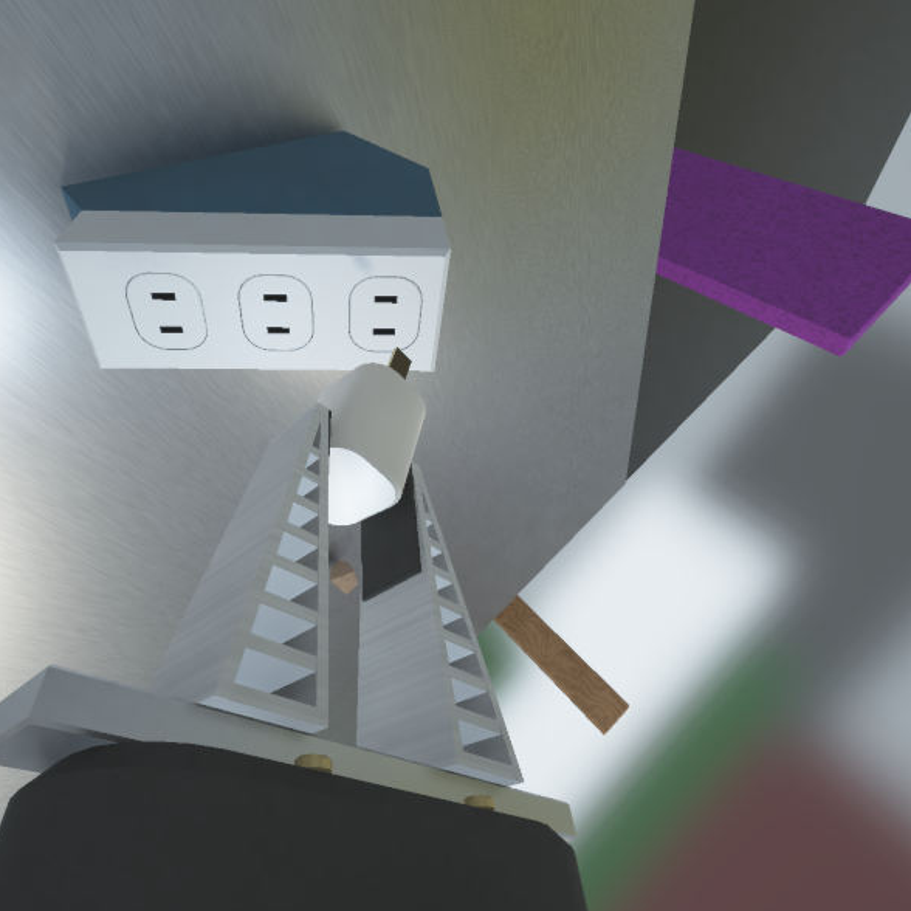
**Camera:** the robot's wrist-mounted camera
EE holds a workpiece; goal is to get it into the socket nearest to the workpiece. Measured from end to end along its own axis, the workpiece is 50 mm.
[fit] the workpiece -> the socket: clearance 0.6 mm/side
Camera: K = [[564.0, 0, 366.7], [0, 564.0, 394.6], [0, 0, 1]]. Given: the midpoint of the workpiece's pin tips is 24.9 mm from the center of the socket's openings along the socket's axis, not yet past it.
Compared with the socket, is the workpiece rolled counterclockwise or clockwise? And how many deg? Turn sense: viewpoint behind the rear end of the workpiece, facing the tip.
42 degrees clockwise
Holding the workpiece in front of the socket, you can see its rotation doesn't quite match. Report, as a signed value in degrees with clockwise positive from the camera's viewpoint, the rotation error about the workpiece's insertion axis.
+42 degrees
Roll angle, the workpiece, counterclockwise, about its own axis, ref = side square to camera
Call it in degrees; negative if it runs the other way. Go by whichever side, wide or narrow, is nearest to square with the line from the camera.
-27
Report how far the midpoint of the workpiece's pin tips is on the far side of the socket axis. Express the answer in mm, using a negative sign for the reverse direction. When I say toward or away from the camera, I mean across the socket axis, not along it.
0.8
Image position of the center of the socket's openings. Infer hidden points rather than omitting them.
[384, 316]
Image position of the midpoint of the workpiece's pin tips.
[388, 364]
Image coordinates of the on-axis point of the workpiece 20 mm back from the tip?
[370, 407]
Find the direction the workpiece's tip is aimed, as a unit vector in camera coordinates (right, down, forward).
[0.26, -0.62, 0.74]
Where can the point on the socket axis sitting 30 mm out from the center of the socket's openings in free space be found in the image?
[389, 373]
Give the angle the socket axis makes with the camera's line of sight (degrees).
33
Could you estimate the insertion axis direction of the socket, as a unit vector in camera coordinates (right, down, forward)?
[-0.02, -0.66, 0.75]
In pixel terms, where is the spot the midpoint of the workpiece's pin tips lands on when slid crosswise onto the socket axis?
[388, 362]
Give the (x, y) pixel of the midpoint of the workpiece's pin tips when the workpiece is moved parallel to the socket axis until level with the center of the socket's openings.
[384, 318]
